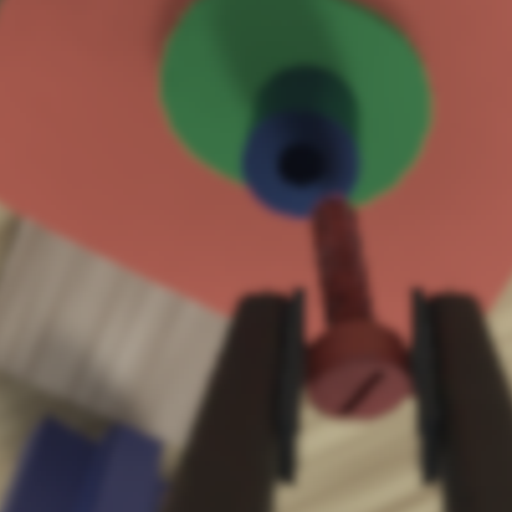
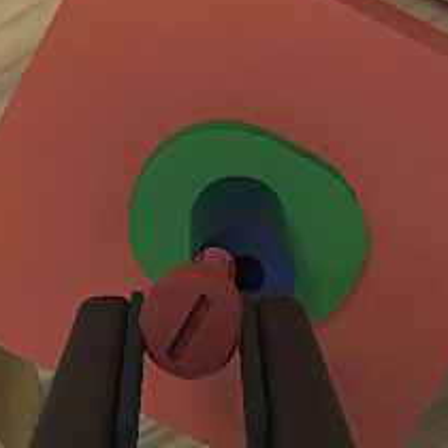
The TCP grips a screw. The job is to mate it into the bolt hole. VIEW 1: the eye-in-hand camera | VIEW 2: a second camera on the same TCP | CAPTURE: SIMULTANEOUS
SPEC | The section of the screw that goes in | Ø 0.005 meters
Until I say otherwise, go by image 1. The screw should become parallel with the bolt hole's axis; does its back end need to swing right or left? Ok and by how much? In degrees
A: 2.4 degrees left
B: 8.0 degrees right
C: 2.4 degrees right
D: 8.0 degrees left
D
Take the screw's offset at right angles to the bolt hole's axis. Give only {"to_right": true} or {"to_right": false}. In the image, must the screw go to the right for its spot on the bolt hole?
{"to_right": false}
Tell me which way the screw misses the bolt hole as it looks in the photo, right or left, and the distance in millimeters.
Right, 4 millimeters
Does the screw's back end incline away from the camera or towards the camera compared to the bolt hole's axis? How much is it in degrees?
Away, 15.2 degrees
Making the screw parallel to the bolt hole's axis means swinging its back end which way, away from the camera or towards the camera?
Towards
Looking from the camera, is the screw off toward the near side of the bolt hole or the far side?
Far side
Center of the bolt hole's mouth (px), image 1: (300, 165)
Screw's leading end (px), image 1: (333, 213)
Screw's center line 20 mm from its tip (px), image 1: (355, 358)
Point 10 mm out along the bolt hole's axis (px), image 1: (295, 206)
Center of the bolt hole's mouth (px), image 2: (242, 275)
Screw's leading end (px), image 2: (214, 268)
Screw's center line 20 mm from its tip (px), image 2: (194, 315)
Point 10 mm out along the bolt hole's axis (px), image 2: (247, 321)
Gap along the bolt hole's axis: 5 mm
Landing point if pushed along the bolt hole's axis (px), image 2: (213, 249)
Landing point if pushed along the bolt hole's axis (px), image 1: (333, 195)
